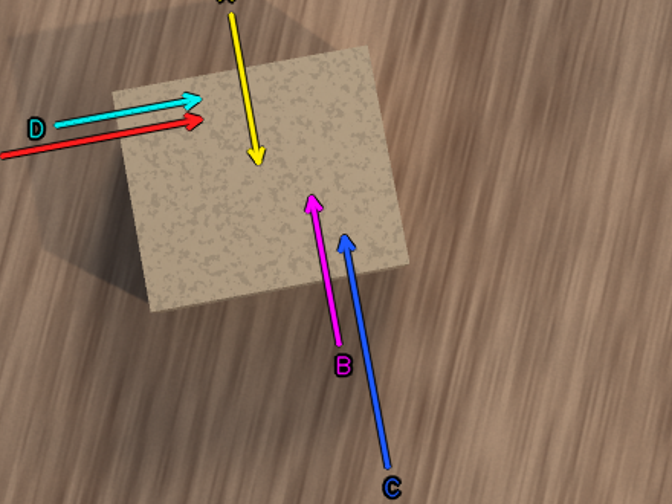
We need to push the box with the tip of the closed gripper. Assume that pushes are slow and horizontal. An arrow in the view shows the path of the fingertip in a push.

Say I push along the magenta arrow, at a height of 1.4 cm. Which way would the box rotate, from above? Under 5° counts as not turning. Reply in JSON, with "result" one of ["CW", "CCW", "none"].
{"result": "CCW"}

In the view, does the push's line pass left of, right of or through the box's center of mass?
Right of it

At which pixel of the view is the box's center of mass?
[262, 183]

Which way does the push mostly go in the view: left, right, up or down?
up
